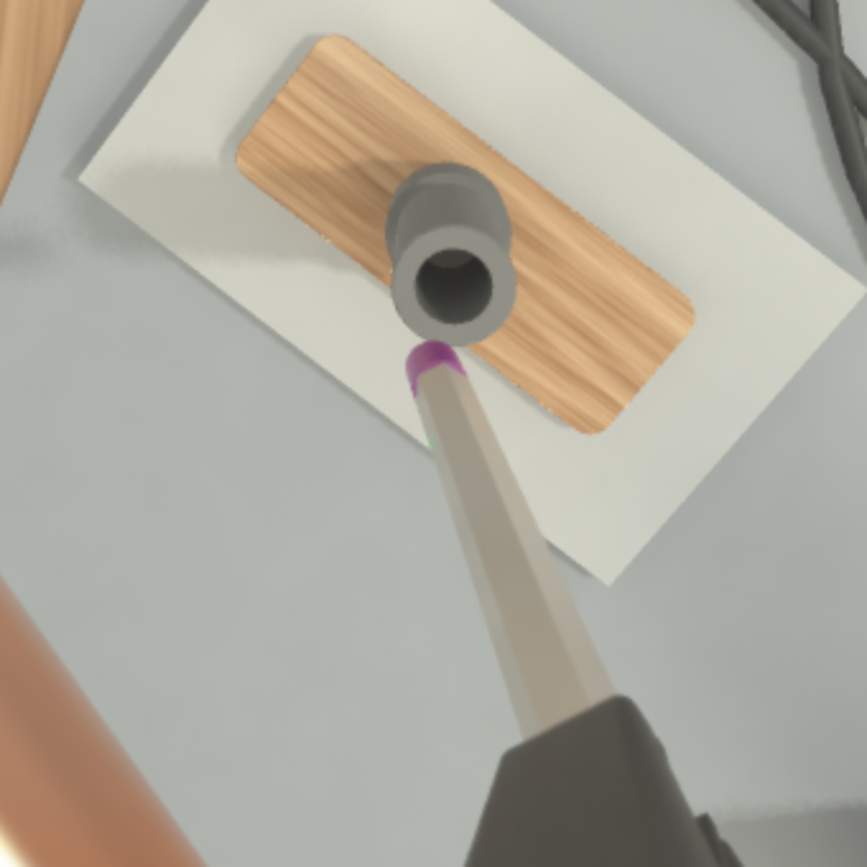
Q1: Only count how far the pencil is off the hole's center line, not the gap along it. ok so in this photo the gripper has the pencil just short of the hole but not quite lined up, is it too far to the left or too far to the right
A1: too far to the left
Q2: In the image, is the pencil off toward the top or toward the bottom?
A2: Bottom
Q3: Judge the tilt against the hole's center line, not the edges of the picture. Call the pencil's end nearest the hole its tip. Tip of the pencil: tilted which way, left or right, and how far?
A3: 6° to the left
